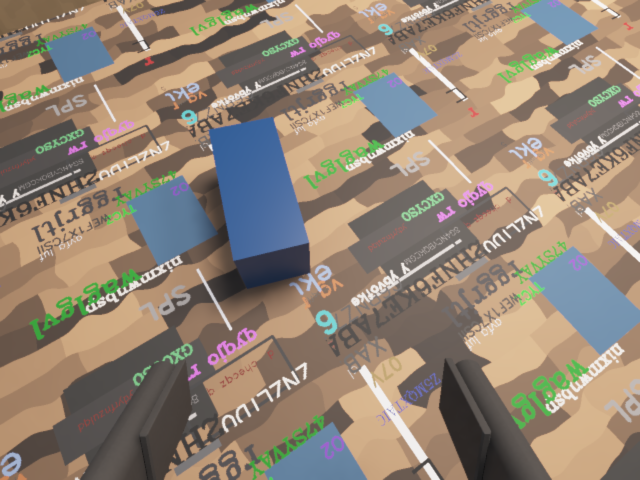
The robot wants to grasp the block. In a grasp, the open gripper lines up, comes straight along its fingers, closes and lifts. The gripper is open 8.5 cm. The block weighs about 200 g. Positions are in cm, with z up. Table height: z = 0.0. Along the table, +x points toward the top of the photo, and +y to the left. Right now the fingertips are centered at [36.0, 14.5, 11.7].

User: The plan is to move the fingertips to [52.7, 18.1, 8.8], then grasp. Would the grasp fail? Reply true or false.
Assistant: true

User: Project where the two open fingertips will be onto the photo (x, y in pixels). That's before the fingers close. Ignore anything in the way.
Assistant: [184, 88] and [327, 88]

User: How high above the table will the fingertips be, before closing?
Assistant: 8.8 cm

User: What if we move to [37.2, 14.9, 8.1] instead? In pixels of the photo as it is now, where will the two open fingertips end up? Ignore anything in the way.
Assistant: [208, 362] and [404, 361]

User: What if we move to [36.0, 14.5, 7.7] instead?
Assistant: [217, 394] and [415, 392]

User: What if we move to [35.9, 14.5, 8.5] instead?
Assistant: [212, 393] and [419, 392]

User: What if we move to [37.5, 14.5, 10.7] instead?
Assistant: [203, 343] and [427, 342]

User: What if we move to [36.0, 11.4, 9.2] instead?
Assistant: [288, 391] and [502, 389]

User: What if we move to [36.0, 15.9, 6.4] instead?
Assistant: [193, 396] and [379, 395]

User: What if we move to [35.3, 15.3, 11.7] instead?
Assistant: [163, 407] and [421, 405]
